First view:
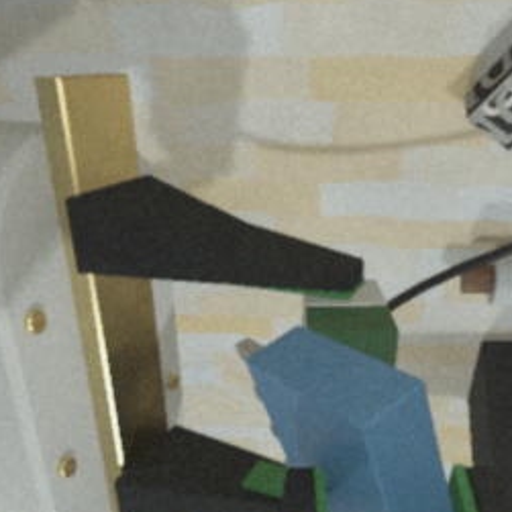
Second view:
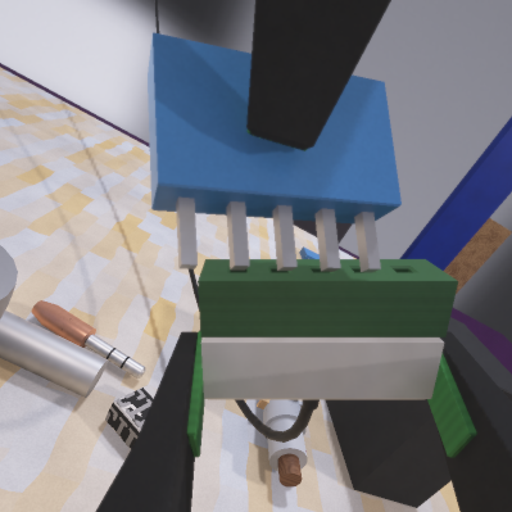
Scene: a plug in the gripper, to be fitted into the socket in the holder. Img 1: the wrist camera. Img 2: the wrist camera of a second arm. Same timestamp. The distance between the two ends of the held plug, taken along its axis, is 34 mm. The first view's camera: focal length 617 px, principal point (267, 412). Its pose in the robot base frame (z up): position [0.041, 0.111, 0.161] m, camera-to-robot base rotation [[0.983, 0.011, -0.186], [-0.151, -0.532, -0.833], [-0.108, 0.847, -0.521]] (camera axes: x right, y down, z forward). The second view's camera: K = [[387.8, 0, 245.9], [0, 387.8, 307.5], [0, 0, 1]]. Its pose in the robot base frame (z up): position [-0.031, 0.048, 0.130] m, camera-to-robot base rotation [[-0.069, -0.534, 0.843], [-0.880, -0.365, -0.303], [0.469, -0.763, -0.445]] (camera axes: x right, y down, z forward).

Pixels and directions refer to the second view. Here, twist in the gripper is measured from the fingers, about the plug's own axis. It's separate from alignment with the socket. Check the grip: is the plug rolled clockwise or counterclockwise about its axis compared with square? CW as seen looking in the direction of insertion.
Counterclockwise

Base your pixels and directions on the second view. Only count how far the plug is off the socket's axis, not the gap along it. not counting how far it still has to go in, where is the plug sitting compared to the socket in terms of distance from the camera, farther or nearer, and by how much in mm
nearer, 13 mm

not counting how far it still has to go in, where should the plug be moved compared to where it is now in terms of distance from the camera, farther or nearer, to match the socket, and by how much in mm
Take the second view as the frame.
farther, 13 mm

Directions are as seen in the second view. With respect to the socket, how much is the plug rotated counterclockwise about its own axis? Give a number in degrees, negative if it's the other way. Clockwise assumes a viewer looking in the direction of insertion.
20

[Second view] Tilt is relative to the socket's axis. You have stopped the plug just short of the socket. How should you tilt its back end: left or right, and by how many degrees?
Right, 9°

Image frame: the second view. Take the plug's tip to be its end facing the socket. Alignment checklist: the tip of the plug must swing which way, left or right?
left

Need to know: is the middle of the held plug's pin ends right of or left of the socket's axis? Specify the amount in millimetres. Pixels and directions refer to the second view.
Left, 6 mm

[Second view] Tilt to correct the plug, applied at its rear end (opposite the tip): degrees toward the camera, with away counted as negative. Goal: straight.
32°

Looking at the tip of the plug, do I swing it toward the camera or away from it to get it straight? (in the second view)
Away

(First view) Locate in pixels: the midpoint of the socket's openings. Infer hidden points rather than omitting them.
(346, 453)

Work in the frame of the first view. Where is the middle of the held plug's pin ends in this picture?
(276, 426)

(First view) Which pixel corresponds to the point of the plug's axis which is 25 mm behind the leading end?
(377, 497)

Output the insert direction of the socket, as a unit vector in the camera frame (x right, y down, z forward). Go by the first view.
[0.01, -0.50, 0.86]

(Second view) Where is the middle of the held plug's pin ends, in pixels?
(287, 268)

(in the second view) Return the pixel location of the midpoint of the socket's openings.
(321, 269)

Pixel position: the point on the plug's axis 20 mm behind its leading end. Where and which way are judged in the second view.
(277, 153)

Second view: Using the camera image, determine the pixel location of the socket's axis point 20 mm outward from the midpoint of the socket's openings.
(329, 158)

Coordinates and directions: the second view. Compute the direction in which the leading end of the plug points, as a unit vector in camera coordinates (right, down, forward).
[0.07, 0.99, -0.16]

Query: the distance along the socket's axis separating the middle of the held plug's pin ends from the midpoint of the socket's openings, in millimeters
4 mm

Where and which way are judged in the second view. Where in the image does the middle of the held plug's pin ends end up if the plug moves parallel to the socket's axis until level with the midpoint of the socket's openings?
(286, 291)

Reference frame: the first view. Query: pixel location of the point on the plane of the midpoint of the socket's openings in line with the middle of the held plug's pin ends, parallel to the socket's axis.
(276, 414)

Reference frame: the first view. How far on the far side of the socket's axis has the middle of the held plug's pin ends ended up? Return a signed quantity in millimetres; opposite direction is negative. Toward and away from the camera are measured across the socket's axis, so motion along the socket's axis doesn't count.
-9
